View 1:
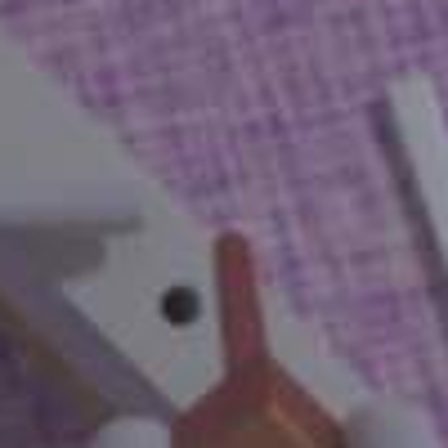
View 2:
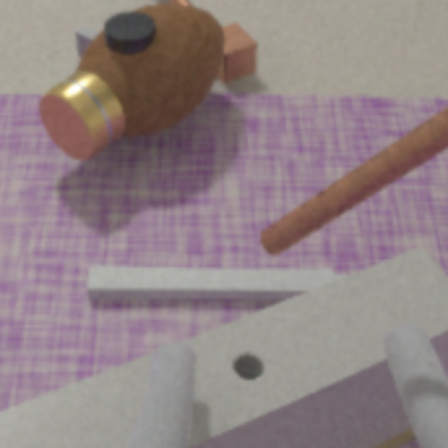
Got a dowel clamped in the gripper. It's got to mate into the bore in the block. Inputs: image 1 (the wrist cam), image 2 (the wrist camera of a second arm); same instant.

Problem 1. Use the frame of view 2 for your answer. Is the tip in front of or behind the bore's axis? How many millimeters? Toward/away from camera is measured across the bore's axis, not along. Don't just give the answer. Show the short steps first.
View 2: tip at x=271, y=242, bore at x=248, y=366
View 1: tip at x=231, y=249, bore at x=180, y=305
Let g be the gap along the axis, d the offset away from view 2's camera, and s the offset to the right in view 2
s ≈ -0.3 mm
In view 2 it looks 18.2 mm out along the axis: 0.62 g + 0.78 d = 18.2
In view 1 it looks 1.5 mm across the axis (right is positive): 0.81 d + 0.59 s = 1.5
Solving: g = 26.8 mm, d = 2.1 mm
Final answer: Behind, 2.1 mm
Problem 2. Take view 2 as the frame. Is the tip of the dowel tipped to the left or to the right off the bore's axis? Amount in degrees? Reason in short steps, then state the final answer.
Tip at x=271, y=242
30 mm back along its center line: x=418, y=146
If it were straight, that would be at x=303, y=71
The difference has a component of 126.2 px to the right
At about 8.02 px/mm, that's 126.2 / 8.02 = 15.7 mm
Its tail end leans asin(15.7 / 30) = 32° that way, so its tip points to the left
Final answer: Left, 32 degrees
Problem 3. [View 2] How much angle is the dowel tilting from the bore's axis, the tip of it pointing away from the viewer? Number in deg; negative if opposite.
10
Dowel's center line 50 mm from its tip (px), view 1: x=258, y=438
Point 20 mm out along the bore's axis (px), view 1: x=203, y=267
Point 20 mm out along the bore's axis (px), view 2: x=265, y=283
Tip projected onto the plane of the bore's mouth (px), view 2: x=249, y=356
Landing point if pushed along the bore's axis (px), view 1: x=196, y=302
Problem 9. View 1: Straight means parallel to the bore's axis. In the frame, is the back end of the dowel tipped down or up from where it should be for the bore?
down
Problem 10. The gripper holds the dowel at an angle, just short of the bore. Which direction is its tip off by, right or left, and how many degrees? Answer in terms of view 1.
Right, 6 degrees
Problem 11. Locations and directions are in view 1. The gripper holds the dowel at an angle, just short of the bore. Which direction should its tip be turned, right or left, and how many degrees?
Left, 6 degrees
